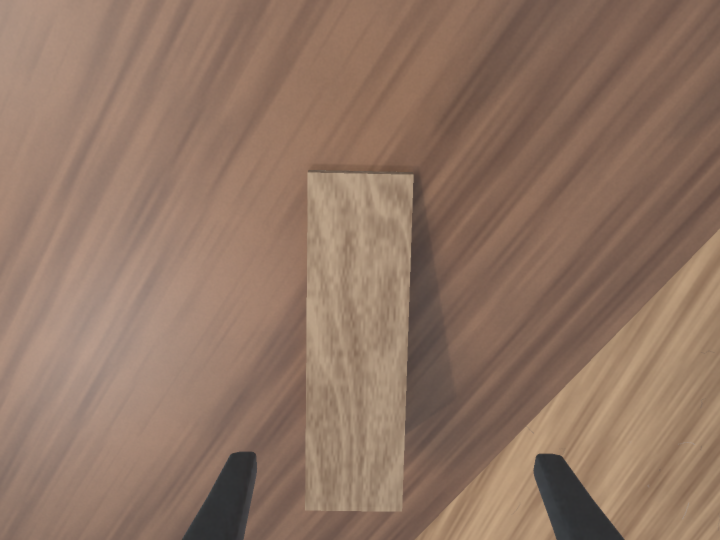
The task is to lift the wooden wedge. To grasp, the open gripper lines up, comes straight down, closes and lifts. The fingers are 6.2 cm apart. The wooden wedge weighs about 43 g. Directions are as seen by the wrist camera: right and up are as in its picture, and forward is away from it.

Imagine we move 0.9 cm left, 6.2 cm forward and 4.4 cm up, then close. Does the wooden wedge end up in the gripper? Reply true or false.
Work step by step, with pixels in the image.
Open fingertips: (262, 265) and (452, 267)
Their height above the table: 0.9 cm
Way in: clear.
The fingers overlap it by 0.4 cm from their tips.
Width at the pads: 3.2 cm
Once gripped, the pads press on it head-on.
Weight: about 43 g
Center of mass: (356, 376), 4.1 cm horizontally from the middle of where it's gripped
The pads can hold that.
Answer: true

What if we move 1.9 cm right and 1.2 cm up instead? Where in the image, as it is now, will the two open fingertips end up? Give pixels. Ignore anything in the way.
(340, 409) and (617, 411)

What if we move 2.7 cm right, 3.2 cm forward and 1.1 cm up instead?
(373, 384) and (597, 386)
